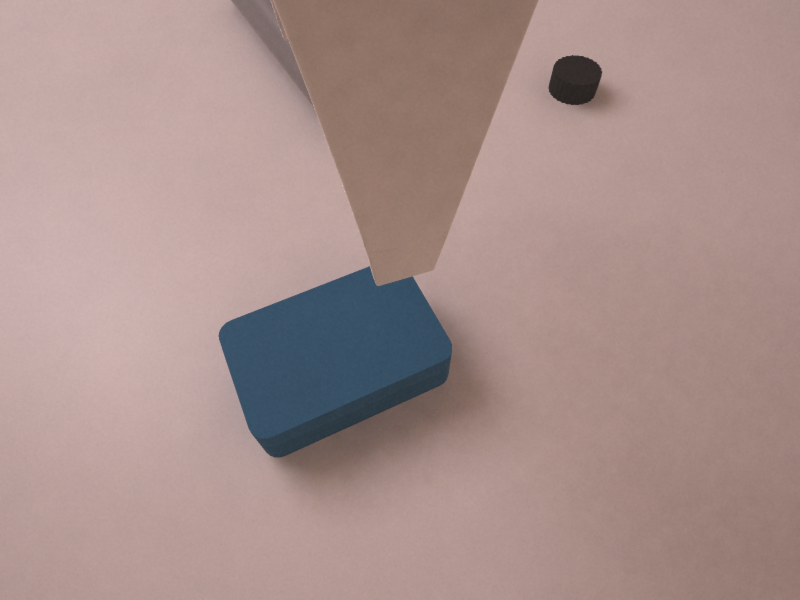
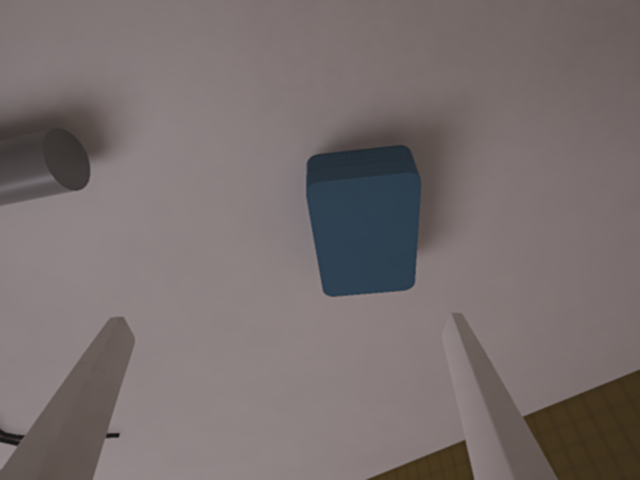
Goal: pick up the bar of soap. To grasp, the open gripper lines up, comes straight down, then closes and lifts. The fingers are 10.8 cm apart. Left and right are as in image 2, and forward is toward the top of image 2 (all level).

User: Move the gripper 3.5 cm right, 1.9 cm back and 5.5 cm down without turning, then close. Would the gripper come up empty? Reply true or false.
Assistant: true

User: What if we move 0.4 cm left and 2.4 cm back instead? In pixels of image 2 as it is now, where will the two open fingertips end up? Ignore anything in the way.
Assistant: (140, 364) and (422, 361)

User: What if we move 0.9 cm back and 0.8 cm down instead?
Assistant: (144, 324) and (435, 320)
